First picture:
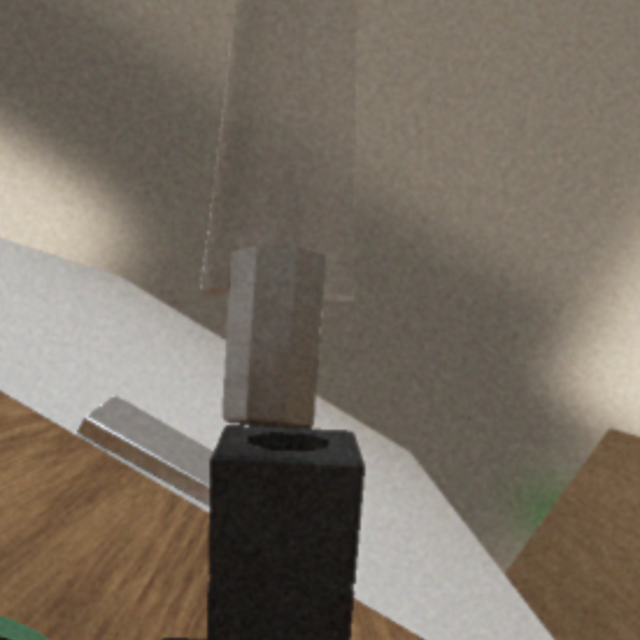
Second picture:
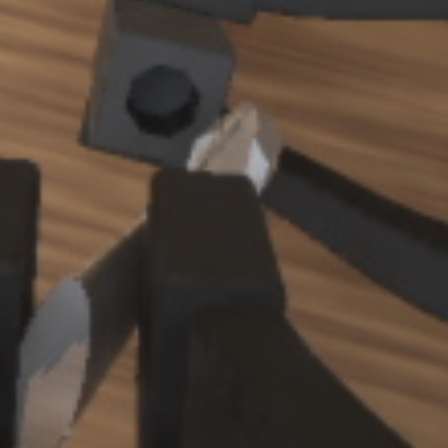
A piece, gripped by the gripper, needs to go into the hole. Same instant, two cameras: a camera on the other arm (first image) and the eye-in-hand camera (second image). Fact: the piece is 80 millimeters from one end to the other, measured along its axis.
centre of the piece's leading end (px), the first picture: (268, 424)
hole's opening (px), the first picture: (288, 441)
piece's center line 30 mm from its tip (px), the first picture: (291, 66)
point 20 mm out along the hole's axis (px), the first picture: (299, 229)
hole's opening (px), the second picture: (162, 101)
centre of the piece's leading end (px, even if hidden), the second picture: (247, 143)
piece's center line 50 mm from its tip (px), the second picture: (154, 255)
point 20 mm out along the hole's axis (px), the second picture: (172, 145)
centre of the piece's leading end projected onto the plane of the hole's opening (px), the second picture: (243, 135)
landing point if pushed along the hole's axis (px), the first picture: (266, 465)
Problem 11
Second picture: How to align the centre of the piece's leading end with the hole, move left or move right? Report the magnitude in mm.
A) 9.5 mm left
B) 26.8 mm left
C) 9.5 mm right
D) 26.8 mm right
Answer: A
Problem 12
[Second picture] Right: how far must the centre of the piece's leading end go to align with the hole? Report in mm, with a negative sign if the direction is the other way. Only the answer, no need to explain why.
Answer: -9.5
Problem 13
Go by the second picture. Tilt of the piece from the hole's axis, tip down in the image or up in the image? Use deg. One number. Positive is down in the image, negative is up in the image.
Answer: +4
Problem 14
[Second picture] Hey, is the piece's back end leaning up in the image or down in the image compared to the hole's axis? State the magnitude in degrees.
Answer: up, 4°
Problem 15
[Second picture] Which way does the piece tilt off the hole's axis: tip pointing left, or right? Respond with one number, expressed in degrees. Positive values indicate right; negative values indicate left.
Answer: +15
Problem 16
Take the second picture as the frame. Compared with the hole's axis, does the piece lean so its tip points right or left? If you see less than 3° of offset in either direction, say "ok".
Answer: right
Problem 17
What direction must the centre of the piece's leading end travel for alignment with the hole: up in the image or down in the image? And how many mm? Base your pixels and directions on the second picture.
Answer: up, 4.0 mm
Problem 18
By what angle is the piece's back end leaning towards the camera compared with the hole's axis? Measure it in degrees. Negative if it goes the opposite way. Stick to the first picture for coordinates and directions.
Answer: -15
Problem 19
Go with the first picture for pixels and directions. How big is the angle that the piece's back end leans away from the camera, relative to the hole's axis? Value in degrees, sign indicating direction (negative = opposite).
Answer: +15
